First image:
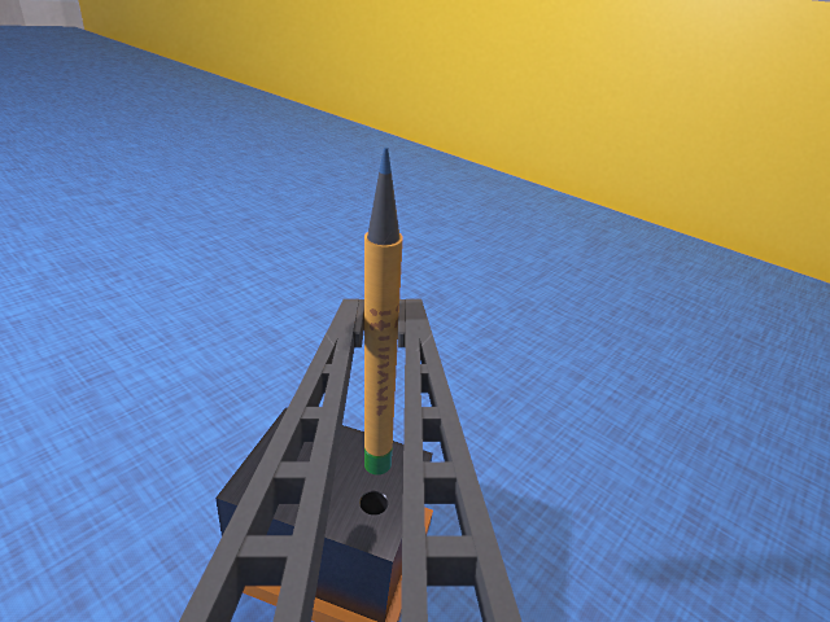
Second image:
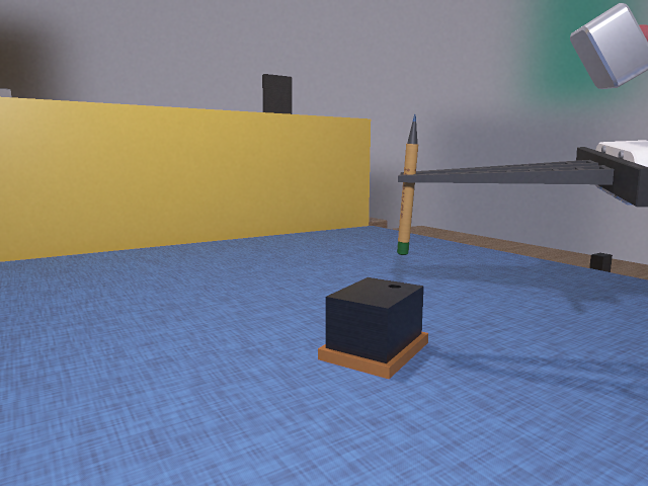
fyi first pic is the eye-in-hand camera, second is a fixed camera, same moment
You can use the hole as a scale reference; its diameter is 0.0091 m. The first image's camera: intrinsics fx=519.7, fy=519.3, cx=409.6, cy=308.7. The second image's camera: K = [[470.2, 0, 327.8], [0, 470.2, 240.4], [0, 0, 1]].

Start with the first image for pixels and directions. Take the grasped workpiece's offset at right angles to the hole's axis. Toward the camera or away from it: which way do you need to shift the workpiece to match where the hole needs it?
Away
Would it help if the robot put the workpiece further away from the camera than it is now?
Yes
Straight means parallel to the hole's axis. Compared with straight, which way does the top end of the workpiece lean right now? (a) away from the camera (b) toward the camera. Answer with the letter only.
b
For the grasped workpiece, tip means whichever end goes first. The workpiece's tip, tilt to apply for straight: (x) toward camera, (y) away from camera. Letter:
x
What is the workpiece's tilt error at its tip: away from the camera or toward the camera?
The tip is off by 3° away from the camera.
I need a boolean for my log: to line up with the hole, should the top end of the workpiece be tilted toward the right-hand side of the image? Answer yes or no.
yes
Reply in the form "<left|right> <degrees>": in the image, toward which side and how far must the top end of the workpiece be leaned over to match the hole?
right 3
